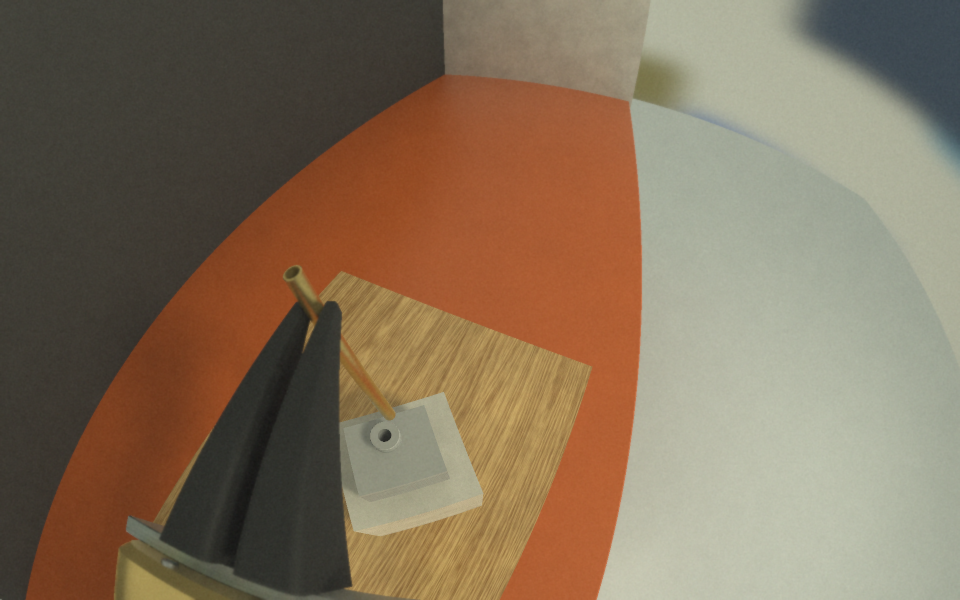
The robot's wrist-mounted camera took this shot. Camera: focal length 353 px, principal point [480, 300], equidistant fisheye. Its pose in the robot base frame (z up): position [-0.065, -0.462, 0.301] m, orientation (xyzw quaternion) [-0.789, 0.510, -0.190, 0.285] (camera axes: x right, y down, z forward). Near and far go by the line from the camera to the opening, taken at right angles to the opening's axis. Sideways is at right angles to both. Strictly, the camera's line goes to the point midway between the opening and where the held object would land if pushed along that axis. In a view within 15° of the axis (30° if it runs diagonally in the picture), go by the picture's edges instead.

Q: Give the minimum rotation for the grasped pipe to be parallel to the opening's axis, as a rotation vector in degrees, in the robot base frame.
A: [5, 2, 0]
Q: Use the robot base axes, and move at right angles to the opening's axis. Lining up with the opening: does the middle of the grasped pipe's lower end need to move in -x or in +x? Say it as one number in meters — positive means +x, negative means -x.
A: -0.0051
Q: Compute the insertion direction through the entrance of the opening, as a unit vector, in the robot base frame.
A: [0.00, 0.00, -1.00]
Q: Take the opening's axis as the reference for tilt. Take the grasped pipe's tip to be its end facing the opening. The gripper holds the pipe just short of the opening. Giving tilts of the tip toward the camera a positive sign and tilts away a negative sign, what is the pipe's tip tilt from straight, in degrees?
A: +3°
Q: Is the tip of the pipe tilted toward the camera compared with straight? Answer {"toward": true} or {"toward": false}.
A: {"toward": true}
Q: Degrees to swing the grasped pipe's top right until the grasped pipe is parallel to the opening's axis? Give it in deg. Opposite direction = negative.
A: 4
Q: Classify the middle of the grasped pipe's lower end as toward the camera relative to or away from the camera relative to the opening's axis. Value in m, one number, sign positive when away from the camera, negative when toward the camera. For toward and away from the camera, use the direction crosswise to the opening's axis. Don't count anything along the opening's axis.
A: -0.0077
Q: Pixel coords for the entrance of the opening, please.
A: [384, 435]
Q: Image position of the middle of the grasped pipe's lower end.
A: [389, 414]
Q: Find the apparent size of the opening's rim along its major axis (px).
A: 14 px
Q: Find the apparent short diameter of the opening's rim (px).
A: 13 px
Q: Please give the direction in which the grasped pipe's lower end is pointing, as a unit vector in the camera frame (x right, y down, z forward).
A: [0.08, 0.64, 0.76]
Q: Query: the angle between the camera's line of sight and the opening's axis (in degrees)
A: 23°
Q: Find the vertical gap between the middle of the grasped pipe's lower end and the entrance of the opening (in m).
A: 0.0403 m
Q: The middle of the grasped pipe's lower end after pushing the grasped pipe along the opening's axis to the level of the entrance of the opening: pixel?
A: [402, 436]
